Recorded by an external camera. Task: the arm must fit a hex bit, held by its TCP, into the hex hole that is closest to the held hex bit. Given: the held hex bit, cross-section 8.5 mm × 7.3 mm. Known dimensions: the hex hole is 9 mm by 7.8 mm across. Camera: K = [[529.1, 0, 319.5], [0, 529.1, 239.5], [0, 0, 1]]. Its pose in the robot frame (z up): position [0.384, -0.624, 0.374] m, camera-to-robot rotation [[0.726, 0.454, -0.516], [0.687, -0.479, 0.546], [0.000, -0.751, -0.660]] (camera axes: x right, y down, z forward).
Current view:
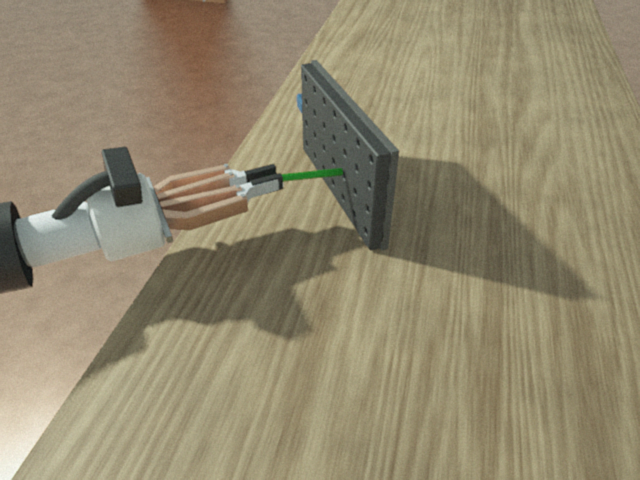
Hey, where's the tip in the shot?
(342, 171)
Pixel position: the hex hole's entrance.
(343, 176)
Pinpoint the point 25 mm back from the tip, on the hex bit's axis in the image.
(319, 174)
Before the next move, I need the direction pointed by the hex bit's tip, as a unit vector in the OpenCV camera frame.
[0.98, -0.12, 0.15]
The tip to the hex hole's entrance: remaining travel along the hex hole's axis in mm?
2.0 mm
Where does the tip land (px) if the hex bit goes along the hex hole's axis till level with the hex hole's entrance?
(344, 171)
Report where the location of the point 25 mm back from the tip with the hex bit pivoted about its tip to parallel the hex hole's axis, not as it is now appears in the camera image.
(320, 176)
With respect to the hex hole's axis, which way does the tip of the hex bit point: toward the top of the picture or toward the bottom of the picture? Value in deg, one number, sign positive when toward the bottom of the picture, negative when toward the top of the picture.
6
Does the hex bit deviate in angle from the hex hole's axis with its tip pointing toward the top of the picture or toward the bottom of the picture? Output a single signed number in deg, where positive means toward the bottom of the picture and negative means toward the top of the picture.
6
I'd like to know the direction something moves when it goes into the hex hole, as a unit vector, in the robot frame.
[0.44, 0.90, 0.00]
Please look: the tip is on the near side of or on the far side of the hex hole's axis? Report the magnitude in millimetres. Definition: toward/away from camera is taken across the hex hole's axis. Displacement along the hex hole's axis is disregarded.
Can't tell exactly from this view: probably between 13.0 mm to the near side and 1.0 mm to the far side. I'd look again from closer, or from another side.
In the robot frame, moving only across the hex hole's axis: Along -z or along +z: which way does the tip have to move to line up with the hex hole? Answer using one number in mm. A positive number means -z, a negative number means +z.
6.5
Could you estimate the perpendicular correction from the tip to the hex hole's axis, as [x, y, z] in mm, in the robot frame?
[-0.3, 0.1, -6.5]
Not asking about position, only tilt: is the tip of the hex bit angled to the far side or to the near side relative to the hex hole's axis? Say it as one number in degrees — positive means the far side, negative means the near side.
-7
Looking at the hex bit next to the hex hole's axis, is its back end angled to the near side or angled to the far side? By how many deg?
Far side, 7 degrees
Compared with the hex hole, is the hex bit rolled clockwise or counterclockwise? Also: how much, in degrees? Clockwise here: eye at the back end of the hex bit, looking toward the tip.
Unclear from this view: somewhere between 45 degrees clockwise and 13 degrees counterclockwise. I'd look again from closer, or from another side.
